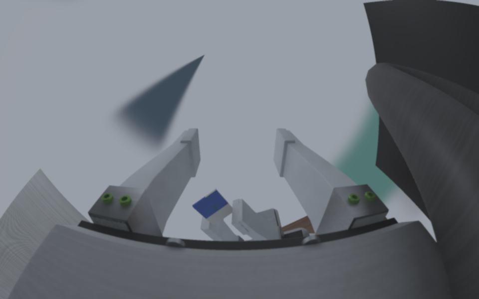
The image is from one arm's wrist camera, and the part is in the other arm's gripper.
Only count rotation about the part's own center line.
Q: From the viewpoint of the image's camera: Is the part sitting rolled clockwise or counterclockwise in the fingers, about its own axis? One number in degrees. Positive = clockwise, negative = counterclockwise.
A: -27.1

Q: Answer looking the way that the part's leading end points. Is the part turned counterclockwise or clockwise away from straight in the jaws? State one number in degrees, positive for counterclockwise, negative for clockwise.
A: -27.1

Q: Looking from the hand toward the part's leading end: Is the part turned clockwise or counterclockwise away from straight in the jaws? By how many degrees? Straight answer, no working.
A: clockwise, 27.1°

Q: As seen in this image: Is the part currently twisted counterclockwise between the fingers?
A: yes
